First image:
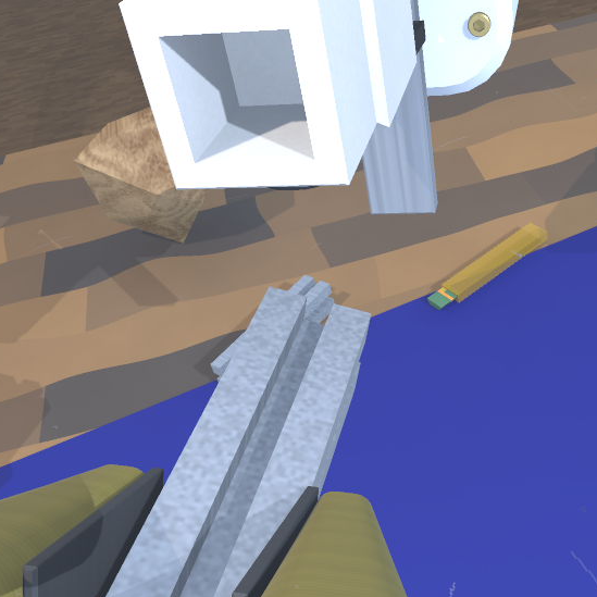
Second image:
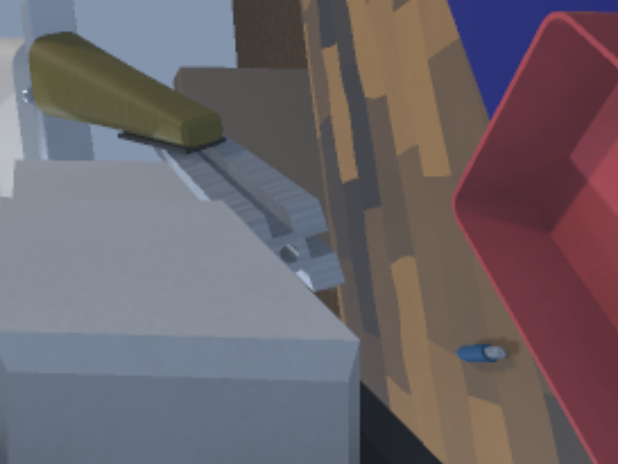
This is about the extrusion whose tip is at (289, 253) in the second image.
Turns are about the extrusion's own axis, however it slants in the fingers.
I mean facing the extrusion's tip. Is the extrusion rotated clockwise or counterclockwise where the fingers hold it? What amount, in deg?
10 degrees counterclockwise
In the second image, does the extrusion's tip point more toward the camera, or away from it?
Toward
